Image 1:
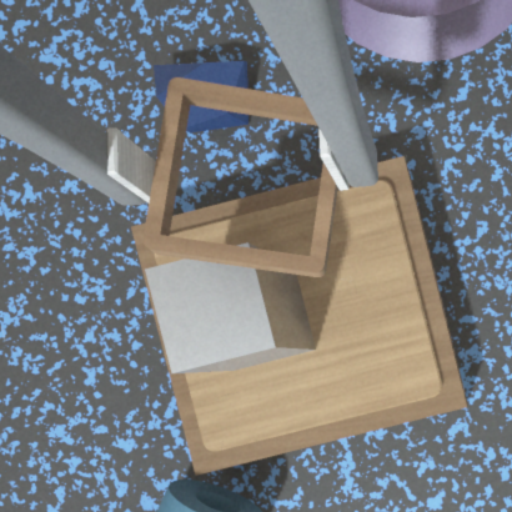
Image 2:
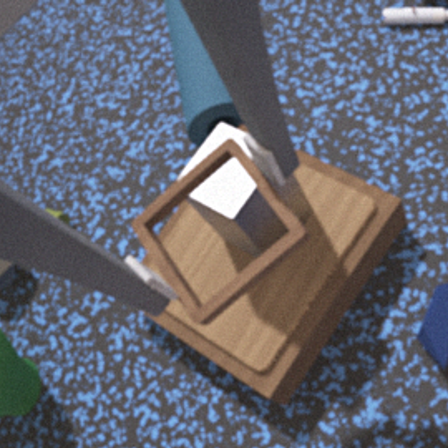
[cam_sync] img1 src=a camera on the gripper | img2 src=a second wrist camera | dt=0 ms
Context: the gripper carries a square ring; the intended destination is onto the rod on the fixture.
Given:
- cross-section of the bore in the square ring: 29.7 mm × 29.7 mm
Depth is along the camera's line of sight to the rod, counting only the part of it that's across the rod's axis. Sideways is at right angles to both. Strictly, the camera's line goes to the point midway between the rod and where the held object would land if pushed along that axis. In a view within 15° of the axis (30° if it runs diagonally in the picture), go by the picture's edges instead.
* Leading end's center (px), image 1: (251, 183)
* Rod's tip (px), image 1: (210, 308)
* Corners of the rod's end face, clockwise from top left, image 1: (144, 269), (248, 242), (275, 347), (171, 373)
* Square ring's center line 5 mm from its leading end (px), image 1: (246, 175)
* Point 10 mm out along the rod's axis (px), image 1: (192, 305)
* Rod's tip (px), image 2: (225, 168)
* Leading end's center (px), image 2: (220, 232)
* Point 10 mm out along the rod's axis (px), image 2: (213, 151)
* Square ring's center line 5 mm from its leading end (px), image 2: (212, 227)
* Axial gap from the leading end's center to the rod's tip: 13.8 mm
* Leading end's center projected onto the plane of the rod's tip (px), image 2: (238, 251)
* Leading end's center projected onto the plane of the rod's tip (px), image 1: (270, 198)
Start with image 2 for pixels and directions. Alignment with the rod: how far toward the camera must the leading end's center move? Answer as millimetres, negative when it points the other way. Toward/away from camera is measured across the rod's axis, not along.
-26.3
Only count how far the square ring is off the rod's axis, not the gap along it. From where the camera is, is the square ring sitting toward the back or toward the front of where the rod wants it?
front
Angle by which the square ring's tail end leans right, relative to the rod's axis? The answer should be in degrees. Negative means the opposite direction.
-7
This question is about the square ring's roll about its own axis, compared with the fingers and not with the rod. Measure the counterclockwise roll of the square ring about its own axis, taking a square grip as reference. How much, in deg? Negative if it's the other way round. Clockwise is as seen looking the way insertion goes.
-11
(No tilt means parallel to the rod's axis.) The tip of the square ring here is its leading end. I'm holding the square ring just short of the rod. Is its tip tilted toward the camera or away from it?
Away from the camera.
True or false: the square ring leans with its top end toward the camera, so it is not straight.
True
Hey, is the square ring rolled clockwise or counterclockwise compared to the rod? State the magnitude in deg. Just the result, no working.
Clockwise, 21°
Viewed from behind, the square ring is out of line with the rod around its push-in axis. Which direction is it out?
Clockwise
